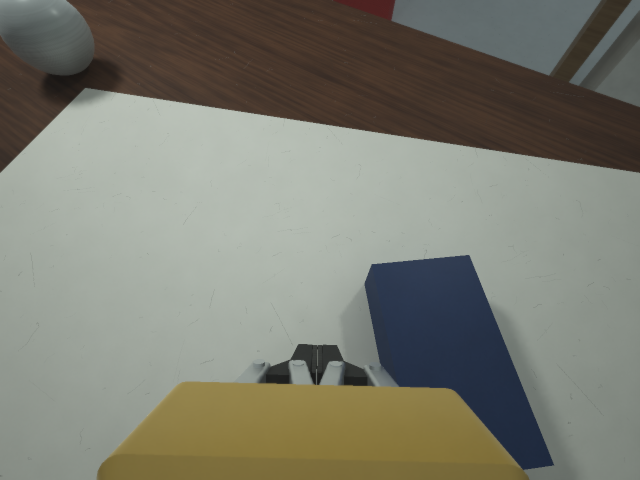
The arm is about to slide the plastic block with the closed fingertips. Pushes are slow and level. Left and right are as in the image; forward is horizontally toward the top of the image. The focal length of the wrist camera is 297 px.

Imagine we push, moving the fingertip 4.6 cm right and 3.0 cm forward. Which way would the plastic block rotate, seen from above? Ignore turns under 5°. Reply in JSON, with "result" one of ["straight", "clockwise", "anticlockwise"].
{"result": "clockwise"}

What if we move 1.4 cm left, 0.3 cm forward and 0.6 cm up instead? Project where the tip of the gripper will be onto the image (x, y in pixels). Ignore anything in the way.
[286, 359]
